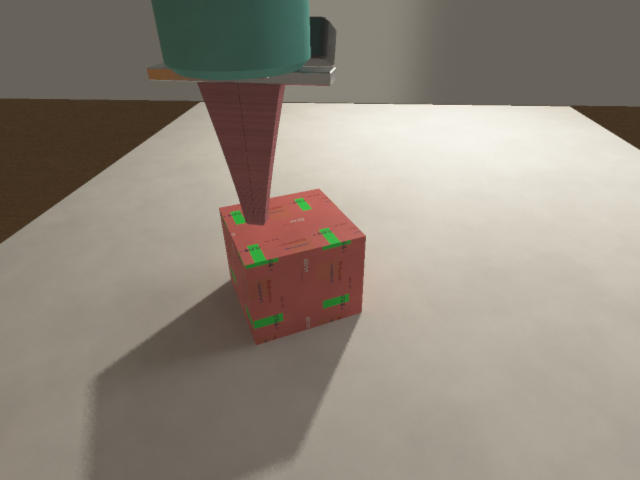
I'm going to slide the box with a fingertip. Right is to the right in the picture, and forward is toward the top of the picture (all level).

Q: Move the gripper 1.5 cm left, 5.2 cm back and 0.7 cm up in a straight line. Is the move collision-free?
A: Yes
